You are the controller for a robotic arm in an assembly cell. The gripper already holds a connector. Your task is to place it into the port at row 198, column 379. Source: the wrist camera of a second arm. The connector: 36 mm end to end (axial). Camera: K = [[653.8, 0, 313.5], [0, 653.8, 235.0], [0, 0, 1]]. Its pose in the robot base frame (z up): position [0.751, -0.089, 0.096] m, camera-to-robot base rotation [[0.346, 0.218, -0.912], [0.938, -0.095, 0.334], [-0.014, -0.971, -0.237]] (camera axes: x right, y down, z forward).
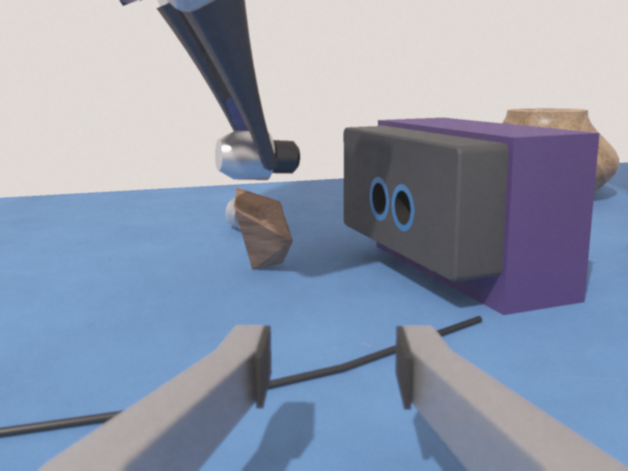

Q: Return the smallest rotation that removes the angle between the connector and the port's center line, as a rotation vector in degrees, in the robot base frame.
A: [5, 0, -1]
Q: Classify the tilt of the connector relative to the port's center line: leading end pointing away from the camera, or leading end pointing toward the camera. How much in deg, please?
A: away, 2 deg
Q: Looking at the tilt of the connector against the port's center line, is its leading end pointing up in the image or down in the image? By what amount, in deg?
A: down, 5 deg
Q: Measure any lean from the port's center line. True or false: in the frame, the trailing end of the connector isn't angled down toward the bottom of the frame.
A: True
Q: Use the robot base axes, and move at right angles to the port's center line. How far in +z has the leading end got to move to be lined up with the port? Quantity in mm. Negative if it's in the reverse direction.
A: -22.3
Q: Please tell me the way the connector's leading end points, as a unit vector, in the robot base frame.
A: [-0.02, 1.00, -0.09]
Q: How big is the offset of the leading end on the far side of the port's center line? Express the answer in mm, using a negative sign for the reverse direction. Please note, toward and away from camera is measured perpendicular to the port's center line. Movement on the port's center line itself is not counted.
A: -3.6
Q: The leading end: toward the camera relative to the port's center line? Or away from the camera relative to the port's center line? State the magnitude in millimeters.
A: toward, 3.6 mm
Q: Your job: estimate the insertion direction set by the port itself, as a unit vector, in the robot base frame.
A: [0.00, 1.00, 0.00]
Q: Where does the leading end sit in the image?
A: [296, 157]
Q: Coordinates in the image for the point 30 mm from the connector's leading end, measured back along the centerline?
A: [232, 155]
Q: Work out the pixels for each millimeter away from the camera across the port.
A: 0.9
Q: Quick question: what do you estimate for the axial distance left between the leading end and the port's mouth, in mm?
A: 41.7 mm
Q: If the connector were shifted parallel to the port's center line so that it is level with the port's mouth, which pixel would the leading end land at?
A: [379, 152]
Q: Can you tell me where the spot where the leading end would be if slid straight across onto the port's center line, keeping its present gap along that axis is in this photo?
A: [297, 205]
